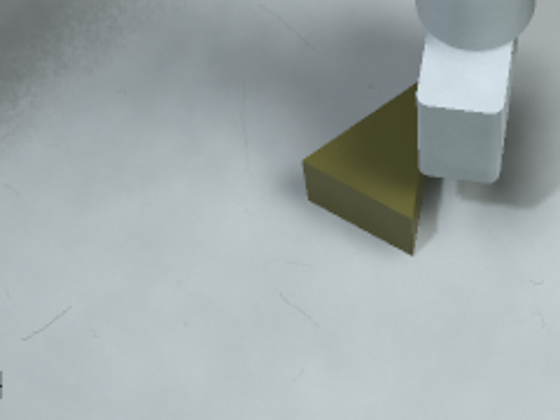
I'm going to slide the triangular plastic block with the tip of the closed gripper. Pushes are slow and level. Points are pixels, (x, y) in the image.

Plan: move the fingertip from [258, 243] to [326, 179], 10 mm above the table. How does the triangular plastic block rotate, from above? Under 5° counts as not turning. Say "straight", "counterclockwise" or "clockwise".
clockwise
